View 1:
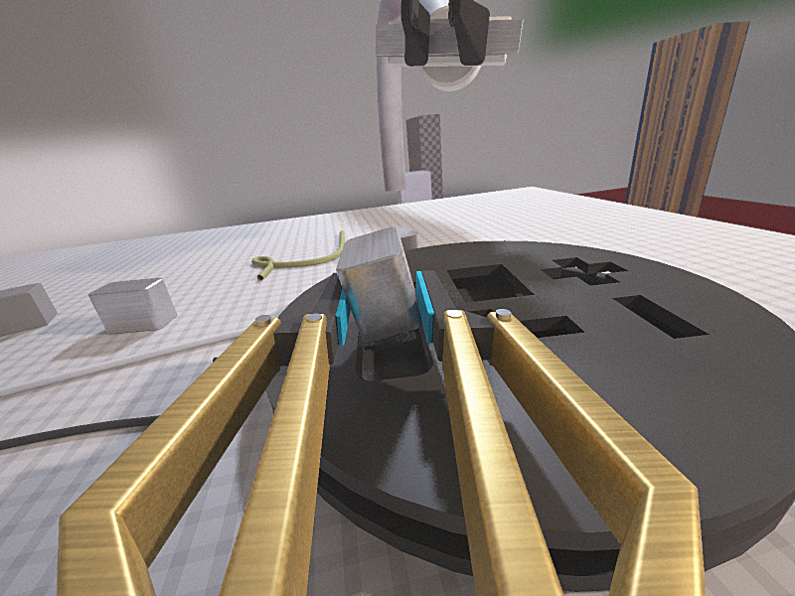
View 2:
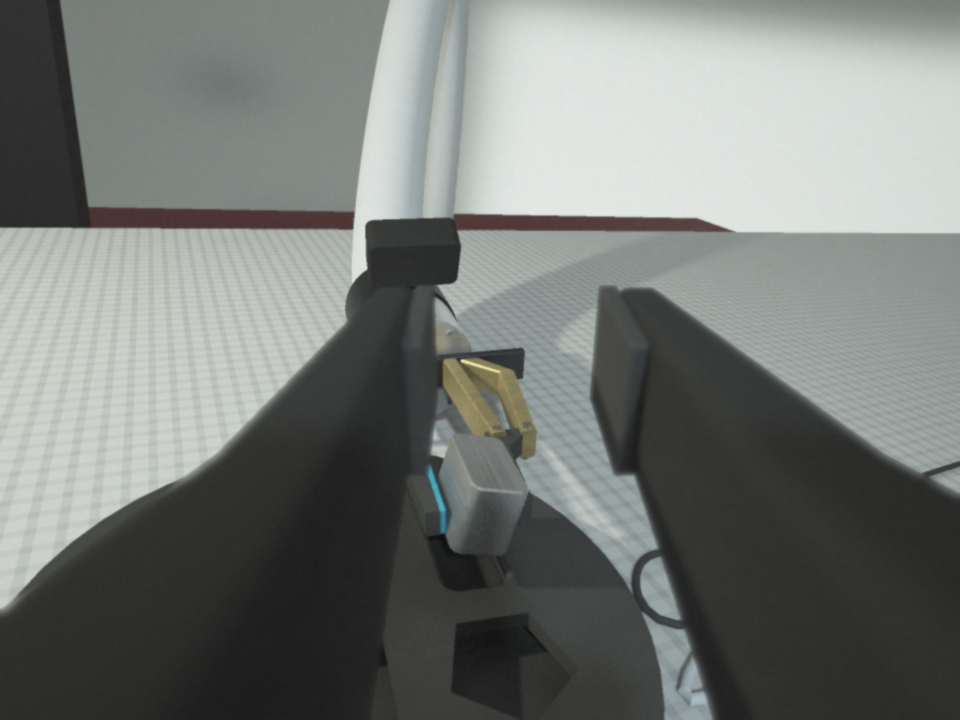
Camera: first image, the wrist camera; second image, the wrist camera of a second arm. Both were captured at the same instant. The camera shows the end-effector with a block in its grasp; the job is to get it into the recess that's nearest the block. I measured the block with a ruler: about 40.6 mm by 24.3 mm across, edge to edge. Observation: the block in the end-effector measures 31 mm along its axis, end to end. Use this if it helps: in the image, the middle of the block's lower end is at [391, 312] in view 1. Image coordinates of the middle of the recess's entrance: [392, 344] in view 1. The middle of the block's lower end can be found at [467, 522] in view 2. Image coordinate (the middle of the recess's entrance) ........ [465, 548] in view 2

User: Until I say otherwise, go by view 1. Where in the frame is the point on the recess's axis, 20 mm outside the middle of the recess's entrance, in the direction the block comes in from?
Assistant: [387, 304]
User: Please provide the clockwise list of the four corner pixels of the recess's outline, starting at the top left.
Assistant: [362, 324], [417, 318], [430, 370], [360, 379]
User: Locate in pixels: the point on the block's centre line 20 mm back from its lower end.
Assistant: [377, 270]
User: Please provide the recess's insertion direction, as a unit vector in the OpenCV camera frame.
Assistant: [0.09, 0.90, 0.42]
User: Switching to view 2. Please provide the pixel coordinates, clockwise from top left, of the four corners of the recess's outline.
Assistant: [423, 518], [480, 513], [511, 580], [446, 589]
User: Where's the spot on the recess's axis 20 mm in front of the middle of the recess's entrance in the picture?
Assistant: [470, 510]
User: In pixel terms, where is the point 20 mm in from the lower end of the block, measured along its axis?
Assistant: [481, 483]
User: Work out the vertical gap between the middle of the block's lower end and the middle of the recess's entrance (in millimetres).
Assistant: 15 mm
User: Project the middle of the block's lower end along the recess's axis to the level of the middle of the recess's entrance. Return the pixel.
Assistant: [463, 551]
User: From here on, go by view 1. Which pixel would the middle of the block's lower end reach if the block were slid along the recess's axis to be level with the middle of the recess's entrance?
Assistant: [394, 342]
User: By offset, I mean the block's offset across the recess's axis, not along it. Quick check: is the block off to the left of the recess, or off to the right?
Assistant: It's off to the right.
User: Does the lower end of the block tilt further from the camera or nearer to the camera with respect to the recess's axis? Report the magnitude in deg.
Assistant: further, 0.3 deg
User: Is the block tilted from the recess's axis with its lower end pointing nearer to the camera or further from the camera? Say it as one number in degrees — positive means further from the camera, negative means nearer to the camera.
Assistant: 0.3
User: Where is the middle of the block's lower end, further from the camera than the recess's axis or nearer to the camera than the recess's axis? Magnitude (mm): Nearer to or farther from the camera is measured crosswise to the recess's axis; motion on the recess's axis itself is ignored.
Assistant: further, 2 mm
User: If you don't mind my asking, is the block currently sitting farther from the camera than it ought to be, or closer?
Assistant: farther
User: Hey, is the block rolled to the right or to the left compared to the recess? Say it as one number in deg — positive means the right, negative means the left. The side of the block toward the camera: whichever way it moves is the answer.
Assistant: -1.4
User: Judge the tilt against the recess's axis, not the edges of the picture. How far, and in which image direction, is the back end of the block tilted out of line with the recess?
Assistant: 10.3° to the left
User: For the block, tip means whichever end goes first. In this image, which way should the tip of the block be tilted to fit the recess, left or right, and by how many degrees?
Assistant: Left, 10.3 degrees
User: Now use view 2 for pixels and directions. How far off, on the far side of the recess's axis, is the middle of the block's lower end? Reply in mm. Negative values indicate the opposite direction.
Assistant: -2
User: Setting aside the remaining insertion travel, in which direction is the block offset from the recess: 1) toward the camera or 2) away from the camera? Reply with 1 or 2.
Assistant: 1
